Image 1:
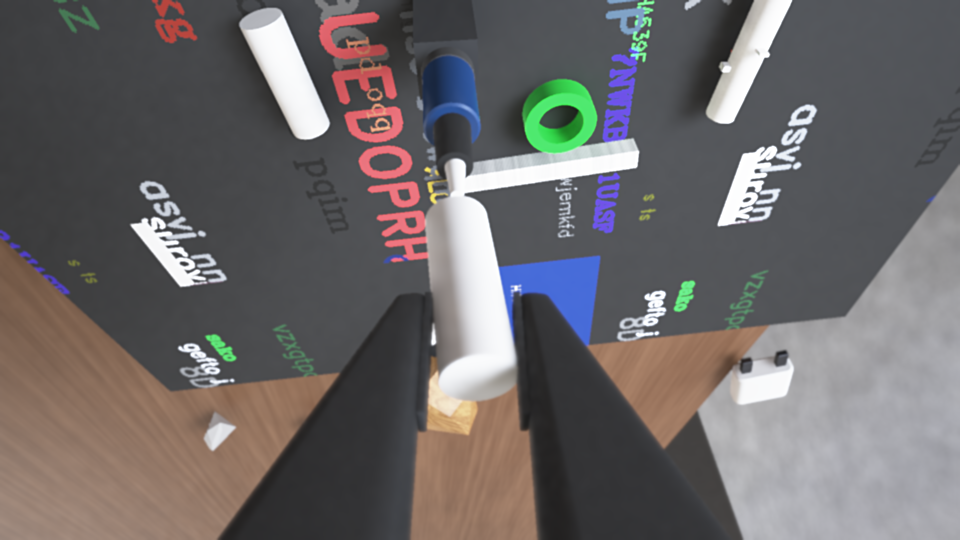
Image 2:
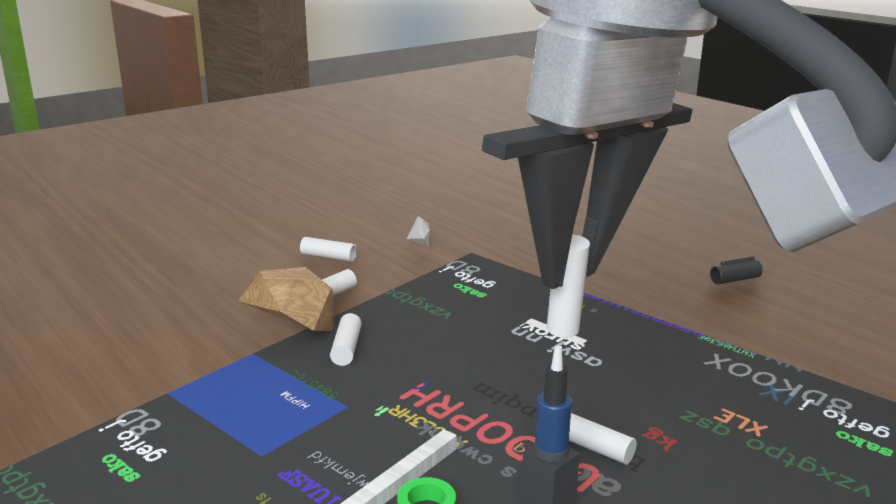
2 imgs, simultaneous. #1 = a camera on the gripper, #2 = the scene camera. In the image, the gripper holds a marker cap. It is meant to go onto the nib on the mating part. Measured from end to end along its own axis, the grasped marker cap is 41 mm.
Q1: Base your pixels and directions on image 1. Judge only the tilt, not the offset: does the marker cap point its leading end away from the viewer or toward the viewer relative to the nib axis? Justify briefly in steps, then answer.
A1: If it were straight, the marker cap would be seen about 45° from end-on
It's seen about 40° from end-on
Its back end leans 45 - 40 = 5° toward the viewer, so its leading end points away from the viewer
Answer: Away
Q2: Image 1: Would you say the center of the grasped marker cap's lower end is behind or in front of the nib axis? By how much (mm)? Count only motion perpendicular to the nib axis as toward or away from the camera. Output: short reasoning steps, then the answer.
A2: Image 1: leading end at (455,219), nib at (457,195)
Image 2: leading end at (562,329), nib at (558,347)
Let g be the gap along the axis, d the offset away from image 1's camera, and s the offset to the right in image 1
s ≈ -0.7 mm
In image 1 it looks 5.1 mm out along the axis: 0.67 g + 0.74 d = 5.1
In image 2 it looks 1.3 mm across the axis (right is positive): -0.81 d - 0.59 s = 1.3
Solving: g = 8.8 mm, d = -1.1 mm
Answer: 1.1 mm in front
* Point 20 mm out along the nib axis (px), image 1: (462,262)
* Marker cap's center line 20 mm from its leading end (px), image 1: (465,287)
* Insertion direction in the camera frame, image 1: [-0.08, -0.76, 0.64]
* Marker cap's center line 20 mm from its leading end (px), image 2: (567,287)
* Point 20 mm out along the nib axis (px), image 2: (561,304)
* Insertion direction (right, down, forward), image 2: [-0.01, 0.92, 0.39]
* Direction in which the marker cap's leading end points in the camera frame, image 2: [-0.03, 0.88, 0.48]
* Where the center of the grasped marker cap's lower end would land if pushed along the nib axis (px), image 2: (561,347)
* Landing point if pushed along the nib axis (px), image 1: (453,192)
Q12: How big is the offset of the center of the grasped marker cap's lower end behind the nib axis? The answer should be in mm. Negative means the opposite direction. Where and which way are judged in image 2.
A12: -0.1
